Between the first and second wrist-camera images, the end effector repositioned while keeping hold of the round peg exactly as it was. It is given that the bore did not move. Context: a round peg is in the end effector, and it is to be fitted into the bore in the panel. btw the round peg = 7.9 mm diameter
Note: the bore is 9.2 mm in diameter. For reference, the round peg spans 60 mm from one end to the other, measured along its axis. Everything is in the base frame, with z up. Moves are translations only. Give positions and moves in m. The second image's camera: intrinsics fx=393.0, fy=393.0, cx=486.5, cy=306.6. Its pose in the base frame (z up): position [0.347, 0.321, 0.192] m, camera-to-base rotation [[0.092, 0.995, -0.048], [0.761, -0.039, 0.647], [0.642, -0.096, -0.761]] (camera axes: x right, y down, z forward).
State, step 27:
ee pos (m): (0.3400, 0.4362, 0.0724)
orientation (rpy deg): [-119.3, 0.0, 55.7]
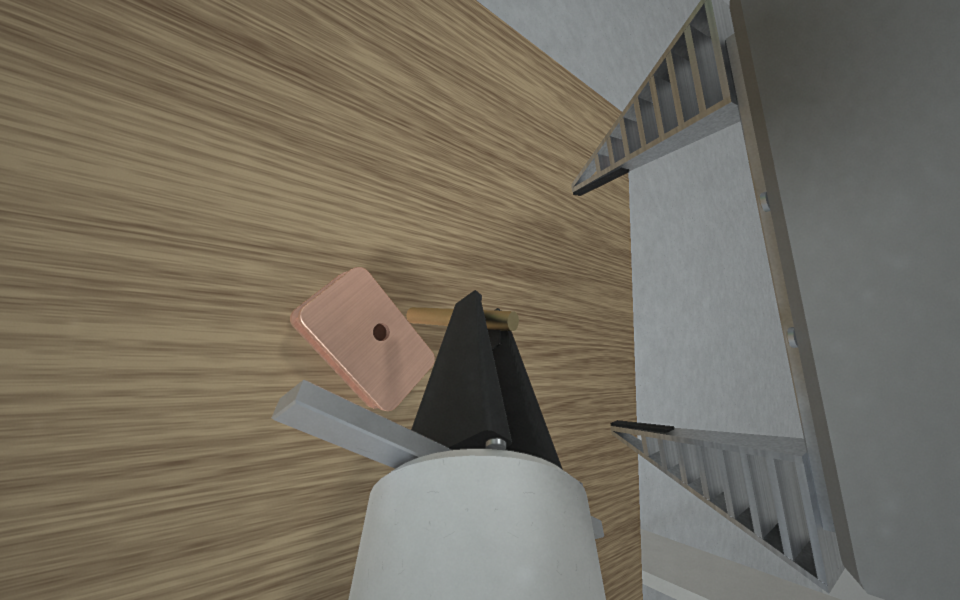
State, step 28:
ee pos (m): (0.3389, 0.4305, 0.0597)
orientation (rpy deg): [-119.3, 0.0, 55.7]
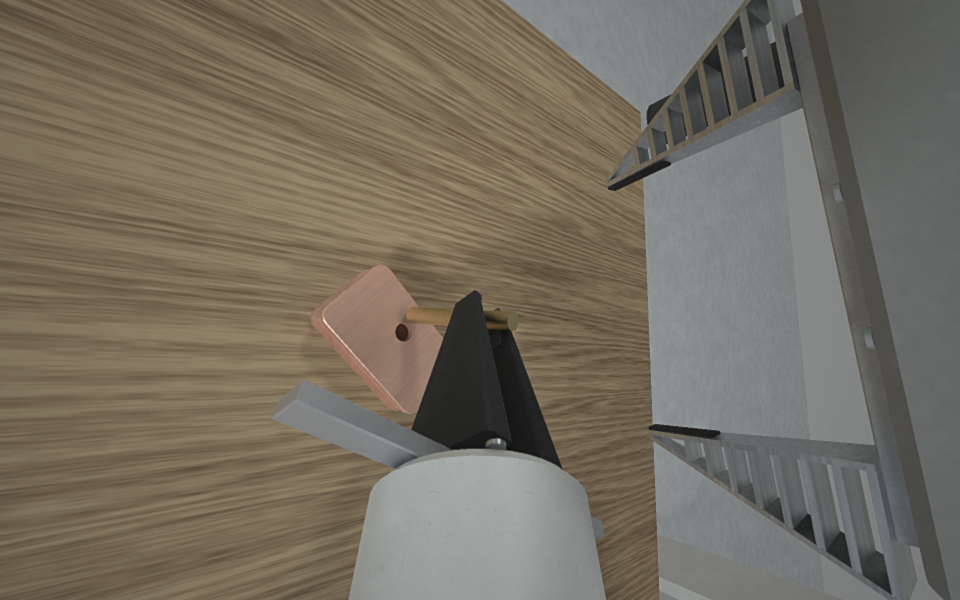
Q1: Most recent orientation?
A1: [-119.3, 0.0, 55.7]
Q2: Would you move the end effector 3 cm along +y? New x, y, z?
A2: (0.3389, 0.4605, 0.0597)
